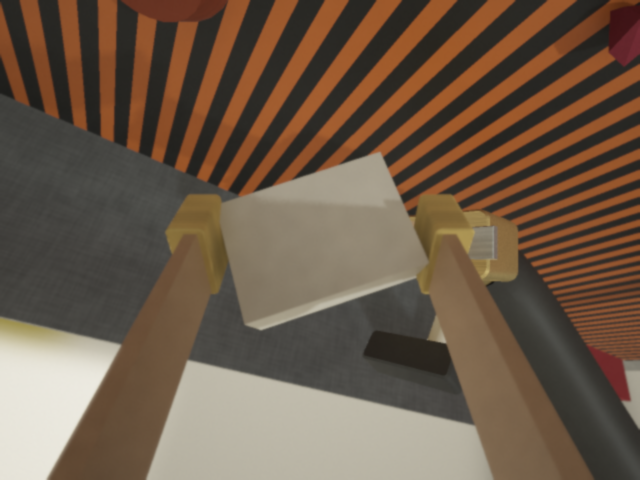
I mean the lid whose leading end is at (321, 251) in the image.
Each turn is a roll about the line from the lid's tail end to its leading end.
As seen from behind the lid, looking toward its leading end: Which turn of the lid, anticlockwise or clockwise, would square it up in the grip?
Clockwise
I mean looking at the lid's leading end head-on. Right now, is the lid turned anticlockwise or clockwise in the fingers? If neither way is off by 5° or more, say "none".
Clockwise
